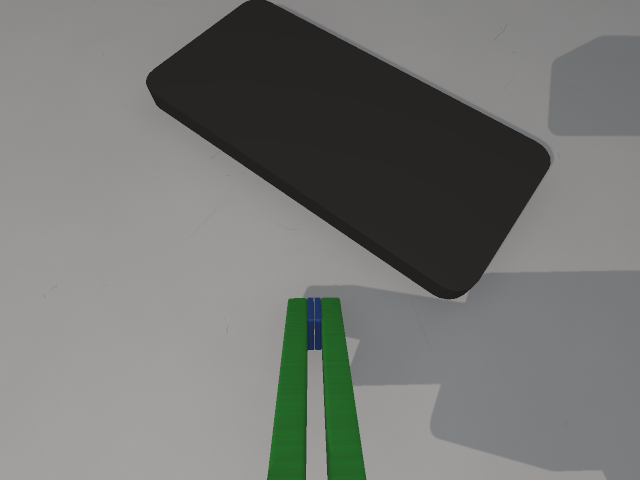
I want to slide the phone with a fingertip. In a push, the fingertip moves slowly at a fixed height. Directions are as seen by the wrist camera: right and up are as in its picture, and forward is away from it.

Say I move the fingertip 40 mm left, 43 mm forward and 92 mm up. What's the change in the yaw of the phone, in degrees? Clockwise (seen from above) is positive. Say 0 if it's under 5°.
17

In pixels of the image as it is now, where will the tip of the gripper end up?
(226, 90)

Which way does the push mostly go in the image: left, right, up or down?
up
